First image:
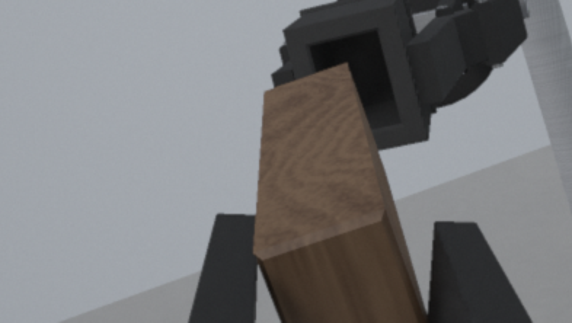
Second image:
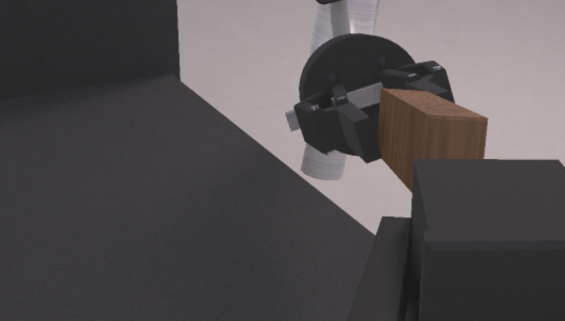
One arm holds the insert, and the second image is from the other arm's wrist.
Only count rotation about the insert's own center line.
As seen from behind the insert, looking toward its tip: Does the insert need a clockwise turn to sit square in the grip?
yes

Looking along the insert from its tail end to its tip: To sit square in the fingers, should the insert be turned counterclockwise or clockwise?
clockwise

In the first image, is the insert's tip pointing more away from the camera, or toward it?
away

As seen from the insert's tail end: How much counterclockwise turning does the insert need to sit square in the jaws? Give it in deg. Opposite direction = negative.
-22

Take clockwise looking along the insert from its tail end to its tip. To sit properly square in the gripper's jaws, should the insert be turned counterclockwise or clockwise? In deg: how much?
22° clockwise
